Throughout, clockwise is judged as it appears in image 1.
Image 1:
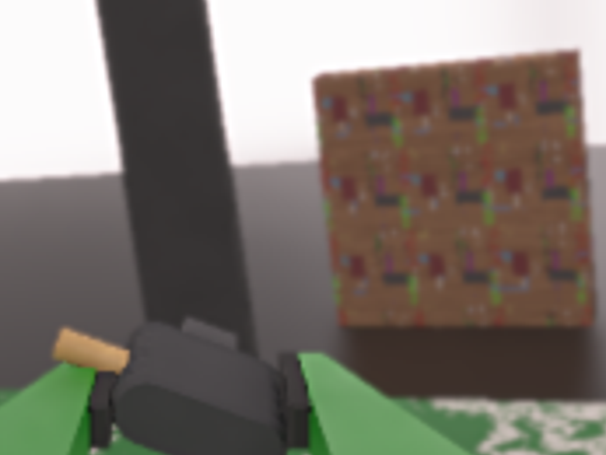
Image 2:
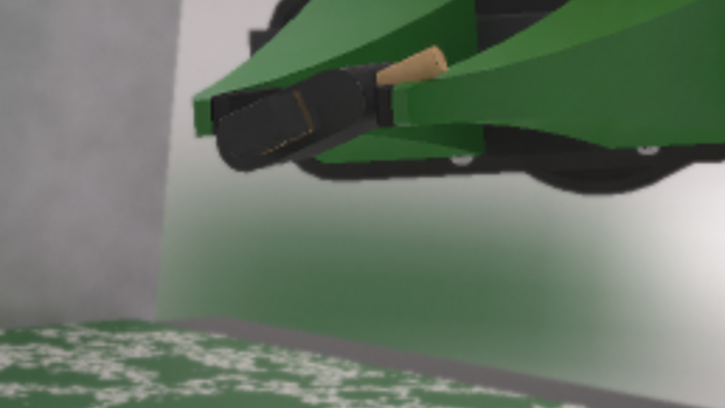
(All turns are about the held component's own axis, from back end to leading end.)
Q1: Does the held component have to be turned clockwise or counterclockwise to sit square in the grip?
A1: counterclockwise

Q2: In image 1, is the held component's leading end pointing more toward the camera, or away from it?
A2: away

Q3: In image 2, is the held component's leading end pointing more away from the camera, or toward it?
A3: toward

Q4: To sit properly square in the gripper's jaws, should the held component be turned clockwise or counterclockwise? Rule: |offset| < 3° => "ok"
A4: counterclockwise
